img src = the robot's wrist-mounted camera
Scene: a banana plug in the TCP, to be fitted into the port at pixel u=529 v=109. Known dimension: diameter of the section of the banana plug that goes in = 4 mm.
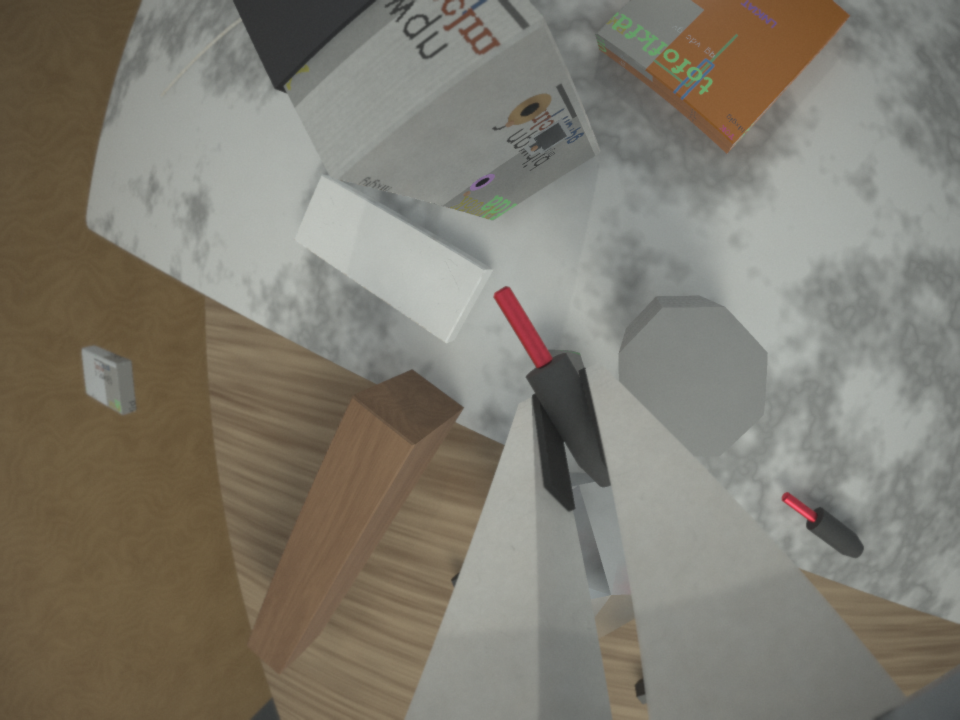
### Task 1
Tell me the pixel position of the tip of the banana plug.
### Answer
(499, 289)
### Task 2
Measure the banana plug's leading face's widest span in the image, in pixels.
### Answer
14 px
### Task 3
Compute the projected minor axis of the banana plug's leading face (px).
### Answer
0 px
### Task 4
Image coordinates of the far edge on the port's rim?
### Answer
(531, 113)
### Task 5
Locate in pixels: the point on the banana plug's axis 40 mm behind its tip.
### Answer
(596, 452)
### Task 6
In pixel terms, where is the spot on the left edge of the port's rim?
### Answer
(520, 115)
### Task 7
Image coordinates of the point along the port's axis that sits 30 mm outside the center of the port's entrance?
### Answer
(608, 229)
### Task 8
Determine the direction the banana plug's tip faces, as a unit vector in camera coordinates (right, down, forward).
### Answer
[-0.52, -0.85, -0.08]
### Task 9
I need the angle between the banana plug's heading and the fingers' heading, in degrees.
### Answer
64 degrees
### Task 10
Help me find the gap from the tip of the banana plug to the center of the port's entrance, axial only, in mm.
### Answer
29.4 mm
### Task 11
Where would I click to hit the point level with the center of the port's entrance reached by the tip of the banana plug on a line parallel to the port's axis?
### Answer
(430, 172)
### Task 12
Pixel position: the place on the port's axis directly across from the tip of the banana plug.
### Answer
(607, 226)
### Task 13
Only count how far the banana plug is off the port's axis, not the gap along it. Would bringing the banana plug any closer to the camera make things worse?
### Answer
No
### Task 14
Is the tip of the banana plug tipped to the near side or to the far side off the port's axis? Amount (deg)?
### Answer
Near side, 5 degrees
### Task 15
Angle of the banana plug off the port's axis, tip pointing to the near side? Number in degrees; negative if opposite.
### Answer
5
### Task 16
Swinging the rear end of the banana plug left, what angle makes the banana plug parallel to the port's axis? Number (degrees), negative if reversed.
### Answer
1
